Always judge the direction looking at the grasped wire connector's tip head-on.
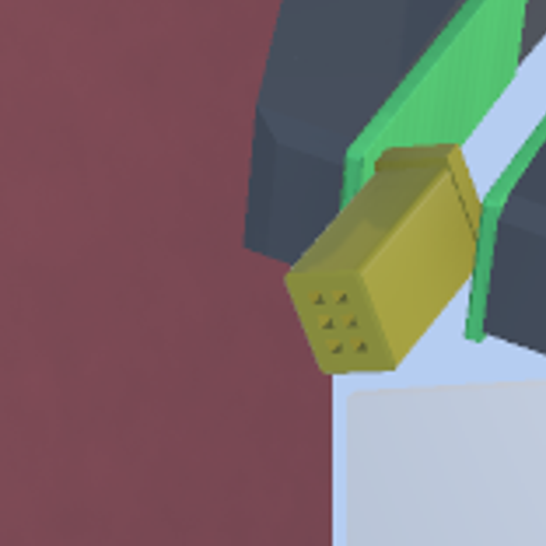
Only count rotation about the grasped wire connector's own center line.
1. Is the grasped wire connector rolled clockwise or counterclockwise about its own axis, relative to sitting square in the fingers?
counterclockwise
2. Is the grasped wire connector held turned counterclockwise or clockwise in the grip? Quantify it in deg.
counterclockwise, 27 degrees
